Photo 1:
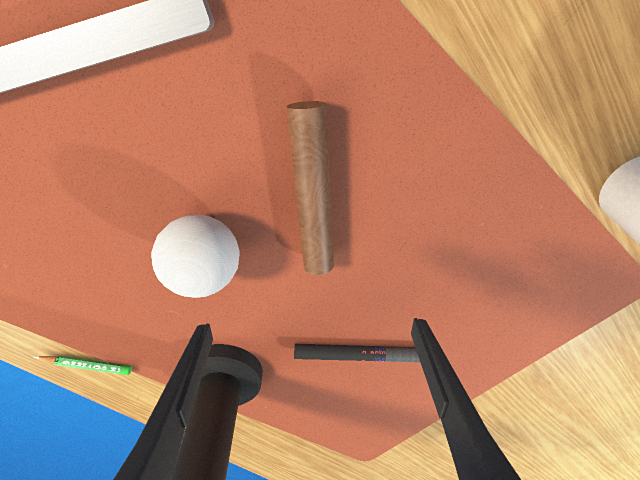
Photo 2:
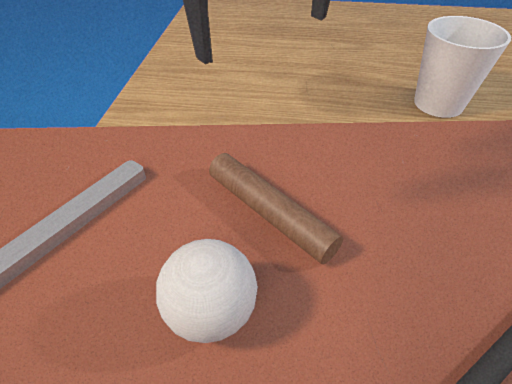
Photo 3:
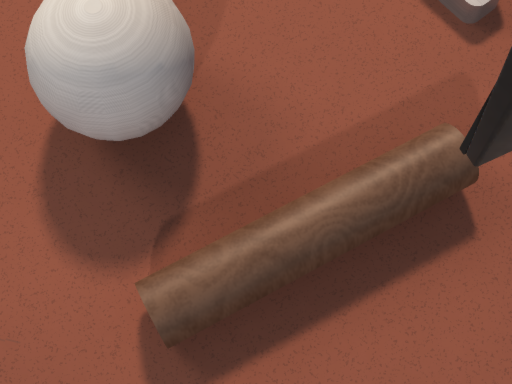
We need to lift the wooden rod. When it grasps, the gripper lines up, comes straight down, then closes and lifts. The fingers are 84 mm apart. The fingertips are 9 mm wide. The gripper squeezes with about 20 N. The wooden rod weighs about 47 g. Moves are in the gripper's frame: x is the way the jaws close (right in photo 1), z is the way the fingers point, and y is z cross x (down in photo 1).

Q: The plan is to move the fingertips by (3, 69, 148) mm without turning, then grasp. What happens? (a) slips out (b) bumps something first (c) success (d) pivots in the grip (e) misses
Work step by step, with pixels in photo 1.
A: Open fingertips: (267, 259) and (361, 258)
Their height above the table: 10 mm
Way in: clear.
The fingers overlap it by 17 mm from their tips.
Width at the pads: 26 mm
Once gripped, the pads press on it head-on.
Weight: about 47 g
Center of mass: (313, 196), 65 mm horizontally from the middle of where it's gripped
The pads can hold that.
Answer: c

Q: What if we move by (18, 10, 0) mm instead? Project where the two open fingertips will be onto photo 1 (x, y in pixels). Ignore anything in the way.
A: (257, 345) and (449, 340)

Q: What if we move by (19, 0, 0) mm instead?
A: (257, 329) and (456, 324)

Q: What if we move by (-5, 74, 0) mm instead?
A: (225, 429) and (382, 424)

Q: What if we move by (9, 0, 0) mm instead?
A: (233, 330) and (433, 325)
